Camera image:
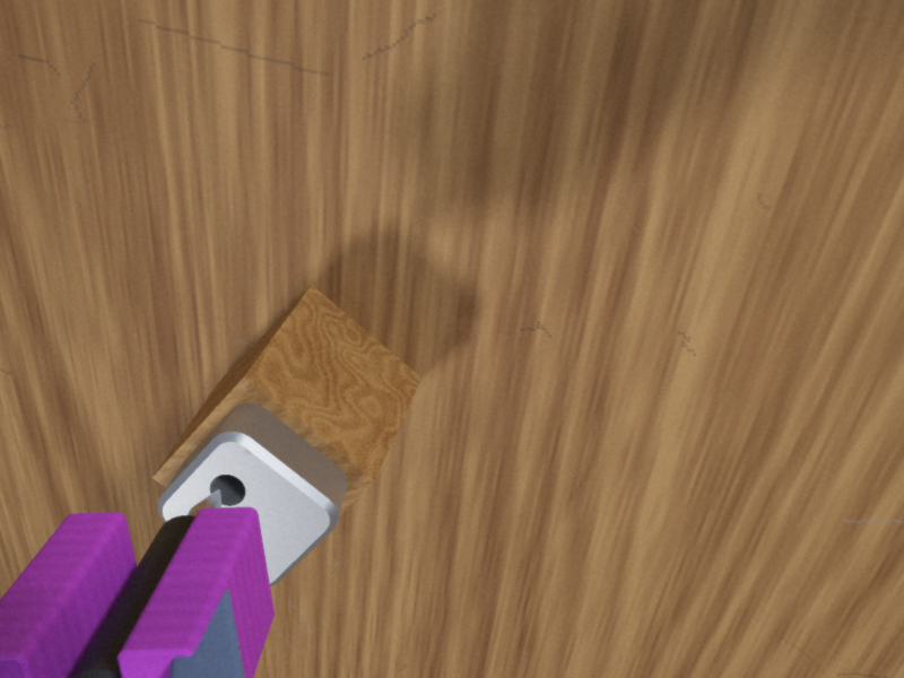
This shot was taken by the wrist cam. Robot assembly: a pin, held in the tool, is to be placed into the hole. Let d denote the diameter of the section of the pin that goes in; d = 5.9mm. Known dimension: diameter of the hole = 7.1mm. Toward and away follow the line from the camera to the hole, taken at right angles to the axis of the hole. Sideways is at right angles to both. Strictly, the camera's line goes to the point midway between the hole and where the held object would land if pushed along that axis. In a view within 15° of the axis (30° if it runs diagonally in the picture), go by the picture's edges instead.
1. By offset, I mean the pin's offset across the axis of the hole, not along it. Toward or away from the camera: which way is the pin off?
Toward the camera
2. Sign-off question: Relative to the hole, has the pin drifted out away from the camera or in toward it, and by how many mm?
In toward the camera, 3.4 mm
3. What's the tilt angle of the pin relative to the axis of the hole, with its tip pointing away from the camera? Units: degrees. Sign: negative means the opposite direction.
-1
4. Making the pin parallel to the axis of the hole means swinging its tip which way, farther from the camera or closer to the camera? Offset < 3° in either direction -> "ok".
ok
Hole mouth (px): (227, 490)
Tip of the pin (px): (218, 491)
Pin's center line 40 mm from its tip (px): (139, 639)
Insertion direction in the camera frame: [0.03, -0.36, 0.93]
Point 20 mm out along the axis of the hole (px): (196, 550)
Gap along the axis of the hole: 6.5 mm
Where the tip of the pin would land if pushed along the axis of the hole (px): (228, 473)
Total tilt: 1°
